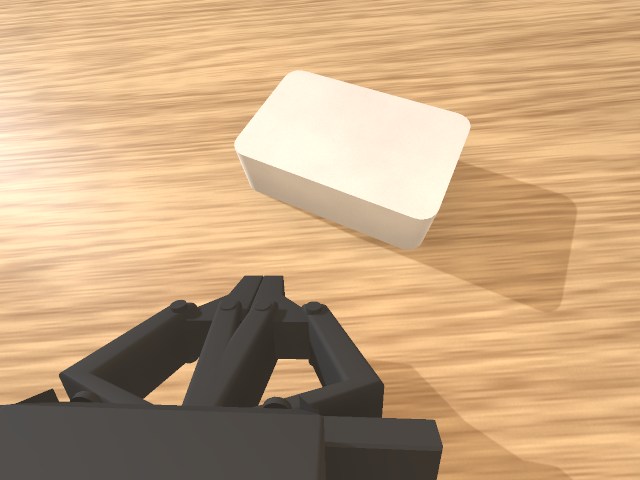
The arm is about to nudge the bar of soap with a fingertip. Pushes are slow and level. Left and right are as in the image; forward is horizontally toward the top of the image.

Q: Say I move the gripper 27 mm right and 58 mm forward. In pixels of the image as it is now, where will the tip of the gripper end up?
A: (333, 166)

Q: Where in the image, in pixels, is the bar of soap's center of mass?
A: (350, 154)

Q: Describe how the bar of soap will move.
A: It slides along with almost no turn.
